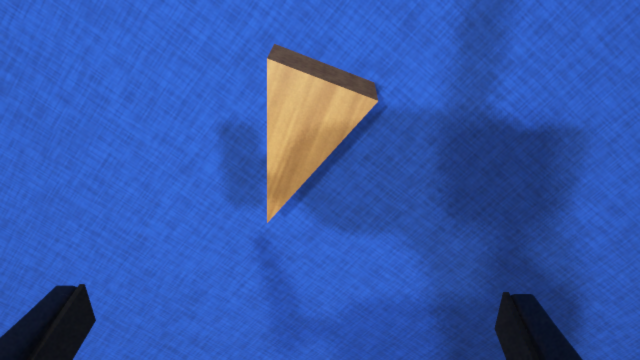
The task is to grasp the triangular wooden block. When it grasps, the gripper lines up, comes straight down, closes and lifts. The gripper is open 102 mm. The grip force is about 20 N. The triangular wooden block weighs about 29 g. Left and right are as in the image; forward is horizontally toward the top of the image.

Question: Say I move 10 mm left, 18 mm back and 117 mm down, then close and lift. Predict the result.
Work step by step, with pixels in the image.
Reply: Open fingertips: (186, 160) and (398, 163)
Their height above the table: 14 mm
Way in: clear.
The fingers overlap it by 12 mm from their tips.
Width at the pads: 25 mm
Once gripped, the pads press on it about 20° from head-on.
Weight: about 29 g
Center of mass: (304, 122), 21 mm horizontally from the middle of where it's gripped
The pads can hold that.
Answer: It's held firmly, and lifts cleanly.

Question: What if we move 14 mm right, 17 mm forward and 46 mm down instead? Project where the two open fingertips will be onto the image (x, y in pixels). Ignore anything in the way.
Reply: (187, 161) and (510, 165)

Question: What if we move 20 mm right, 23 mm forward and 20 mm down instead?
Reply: (181, 185) and (570, 190)

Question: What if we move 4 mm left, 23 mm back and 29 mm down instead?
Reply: (135, 293) and (447, 298)
